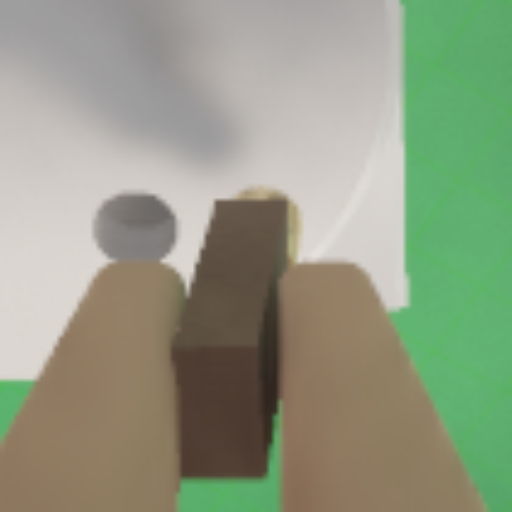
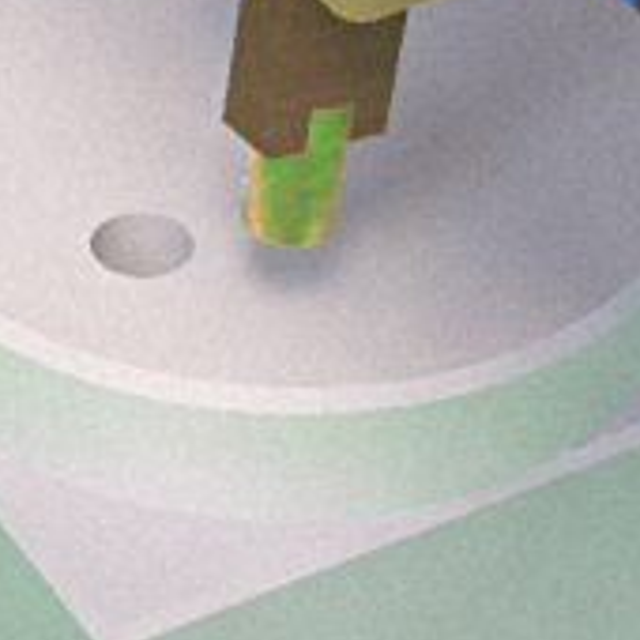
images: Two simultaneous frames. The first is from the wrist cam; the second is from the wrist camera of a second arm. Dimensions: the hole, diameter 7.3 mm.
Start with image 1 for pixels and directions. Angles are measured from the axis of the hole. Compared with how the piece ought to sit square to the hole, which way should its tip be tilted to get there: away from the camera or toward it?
Toward it

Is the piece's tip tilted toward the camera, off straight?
No.
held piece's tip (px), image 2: [287, 223]
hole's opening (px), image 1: [135, 229]
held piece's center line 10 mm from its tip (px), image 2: [310, 84]
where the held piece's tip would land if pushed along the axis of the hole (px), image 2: [277, 315]
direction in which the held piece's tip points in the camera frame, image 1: [0.08, -0.29, 0.95]
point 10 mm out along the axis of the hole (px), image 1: [127, 290]

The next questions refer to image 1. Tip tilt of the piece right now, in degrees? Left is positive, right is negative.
-5°
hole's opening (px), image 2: [141, 244]
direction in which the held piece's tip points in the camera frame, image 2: [-0.07, 0.71, 0.70]

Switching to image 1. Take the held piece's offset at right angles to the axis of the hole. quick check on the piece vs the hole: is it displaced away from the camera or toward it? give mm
toward the camera, 5.6 mm

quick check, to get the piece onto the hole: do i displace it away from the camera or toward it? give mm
away from the camera, 5.6 mm
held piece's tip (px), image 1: [262, 222]
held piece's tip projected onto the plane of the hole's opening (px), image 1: [262, 178]
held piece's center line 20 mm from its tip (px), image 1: [238, 327]
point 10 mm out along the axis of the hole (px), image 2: [148, 124]
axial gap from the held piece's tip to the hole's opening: 7.7 mm
